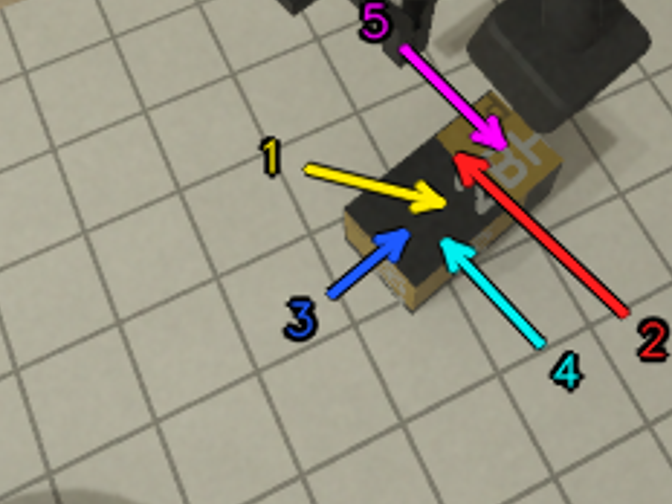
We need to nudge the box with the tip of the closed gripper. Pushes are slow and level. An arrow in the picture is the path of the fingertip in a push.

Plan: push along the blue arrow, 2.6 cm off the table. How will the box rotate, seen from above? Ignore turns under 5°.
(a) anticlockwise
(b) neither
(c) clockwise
b
